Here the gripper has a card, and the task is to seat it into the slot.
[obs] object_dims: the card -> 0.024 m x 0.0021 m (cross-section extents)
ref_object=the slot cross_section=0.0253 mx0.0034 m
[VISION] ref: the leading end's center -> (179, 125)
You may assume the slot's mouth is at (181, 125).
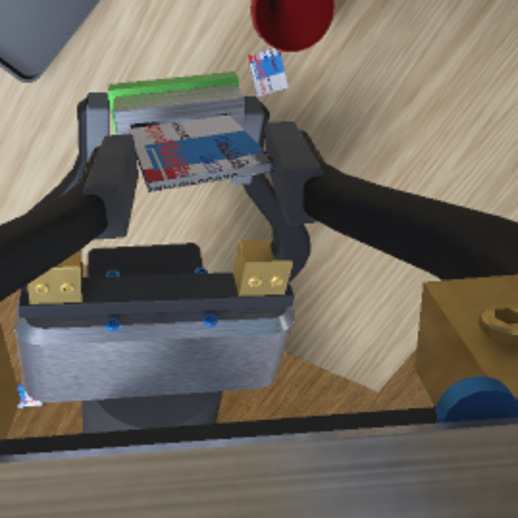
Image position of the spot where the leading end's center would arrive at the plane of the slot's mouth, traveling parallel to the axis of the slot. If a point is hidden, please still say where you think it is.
(176, 114)
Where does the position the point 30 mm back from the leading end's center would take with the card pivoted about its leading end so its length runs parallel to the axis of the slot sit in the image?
(193, 175)
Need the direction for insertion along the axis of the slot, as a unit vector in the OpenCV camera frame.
[-0.12, -0.38, 0.92]
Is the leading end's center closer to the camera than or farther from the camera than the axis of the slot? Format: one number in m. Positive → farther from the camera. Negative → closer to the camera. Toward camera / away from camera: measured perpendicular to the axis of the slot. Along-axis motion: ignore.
-0.0030
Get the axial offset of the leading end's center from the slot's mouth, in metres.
0.0094 m
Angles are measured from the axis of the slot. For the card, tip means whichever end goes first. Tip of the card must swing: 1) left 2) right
2
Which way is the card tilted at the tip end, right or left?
Left
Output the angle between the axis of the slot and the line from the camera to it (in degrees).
18 degrees
